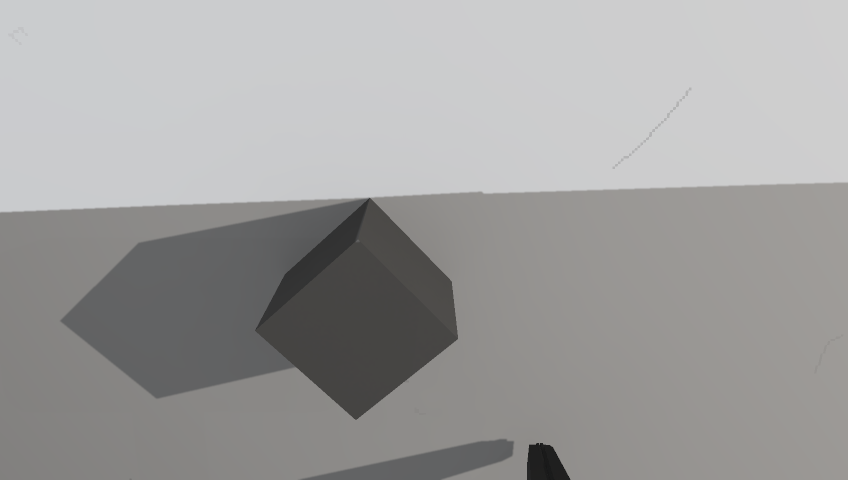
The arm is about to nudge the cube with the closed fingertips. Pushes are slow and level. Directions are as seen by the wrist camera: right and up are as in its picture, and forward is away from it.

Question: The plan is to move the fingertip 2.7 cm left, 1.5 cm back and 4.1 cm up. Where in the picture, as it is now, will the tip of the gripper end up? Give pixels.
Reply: [427, 288]

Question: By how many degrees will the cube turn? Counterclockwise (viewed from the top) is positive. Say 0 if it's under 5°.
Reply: 23
